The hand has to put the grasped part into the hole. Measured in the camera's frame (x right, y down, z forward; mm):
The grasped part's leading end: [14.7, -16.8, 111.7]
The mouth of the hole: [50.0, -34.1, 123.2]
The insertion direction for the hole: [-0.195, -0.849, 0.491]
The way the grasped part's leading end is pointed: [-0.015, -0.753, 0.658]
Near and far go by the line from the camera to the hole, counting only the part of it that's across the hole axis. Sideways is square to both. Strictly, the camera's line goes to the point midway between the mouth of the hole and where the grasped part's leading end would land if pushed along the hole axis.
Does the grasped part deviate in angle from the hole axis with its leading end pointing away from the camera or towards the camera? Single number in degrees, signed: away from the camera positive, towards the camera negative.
14.7
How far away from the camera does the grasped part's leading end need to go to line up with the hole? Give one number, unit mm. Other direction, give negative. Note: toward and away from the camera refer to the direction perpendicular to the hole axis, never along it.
19.3
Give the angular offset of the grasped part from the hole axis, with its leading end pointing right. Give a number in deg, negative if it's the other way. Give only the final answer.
3.7
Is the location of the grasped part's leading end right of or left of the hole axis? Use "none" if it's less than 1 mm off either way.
left
